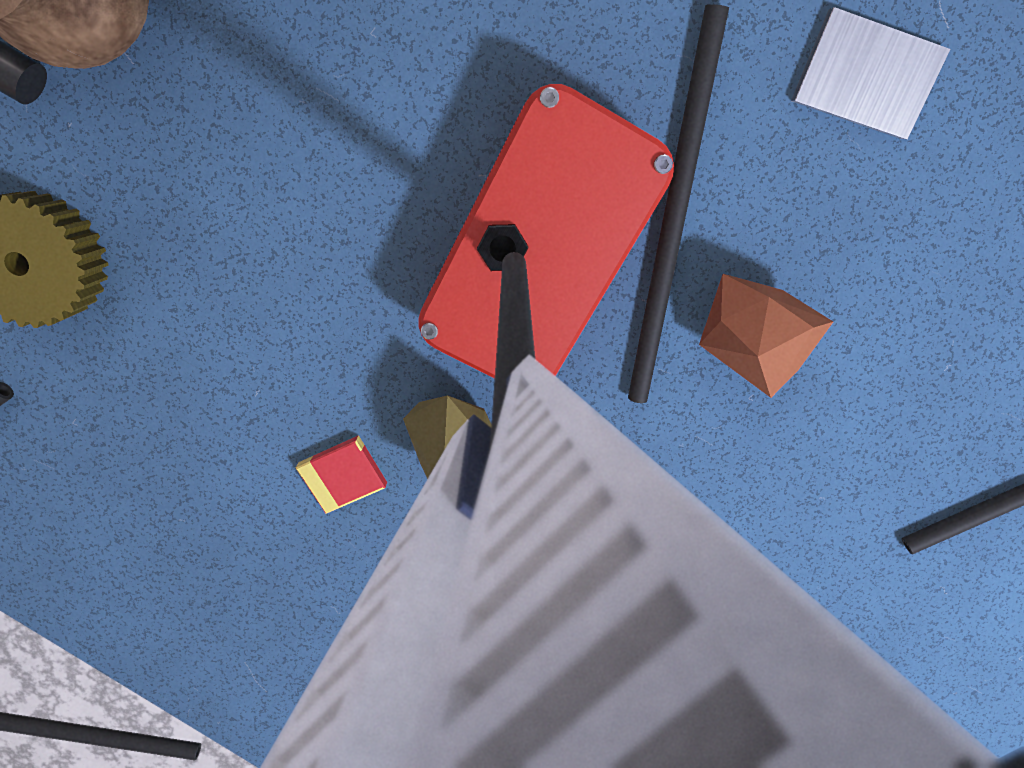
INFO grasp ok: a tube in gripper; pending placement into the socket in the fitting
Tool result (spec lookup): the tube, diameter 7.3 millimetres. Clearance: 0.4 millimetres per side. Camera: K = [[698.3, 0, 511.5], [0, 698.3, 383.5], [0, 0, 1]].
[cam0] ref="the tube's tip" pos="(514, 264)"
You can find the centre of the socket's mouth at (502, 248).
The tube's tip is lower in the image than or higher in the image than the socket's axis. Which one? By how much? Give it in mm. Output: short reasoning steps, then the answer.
Leading end at (514, 264), socket at (502, 248)
Gap along the axis ≈ 7.3 mm
Pushed straight in, it lands at (514, 259)
Its miss has a component of 11.0 px down in the image
Scale that way ≈ 3.18 px/mm
Offset = 11.0 / 3.18 = 3.5 mm
Final answer: Lower, 3.5 mm

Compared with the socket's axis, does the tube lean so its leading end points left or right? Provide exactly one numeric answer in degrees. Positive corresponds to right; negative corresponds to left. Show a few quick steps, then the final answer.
Leading end at (514, 264)
50 mm back along its center line: (514, 305)
If it were straight, that would be at (514, 305)
The difference has a component of 0.0 px right
At about 4.19 px/mm, that's 0.0 / 4.19 = 0.0 mm
Its back end leans asin(0.0 / 50) = 0° that way
Final answer: 0

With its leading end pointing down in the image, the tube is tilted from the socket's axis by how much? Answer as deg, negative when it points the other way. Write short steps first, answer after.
Leading end at (514, 264)
50 mm back along its center line: (514, 305)
If it were straight, that would be at (514, 305)
The difference has a component of 0.0 px up in the image
At about 4.09 px/mm, that's 0.0 / 4.09 = 0.0 mm
Its back end leans asin(0.0 / 50) = 0° that way
Final answer: 0
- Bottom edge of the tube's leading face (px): (514, 276)
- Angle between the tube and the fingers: 0°
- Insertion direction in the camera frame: [0.00, -0.36, 0.93]
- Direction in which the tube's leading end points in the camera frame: [0.00, -0.36, 0.93]
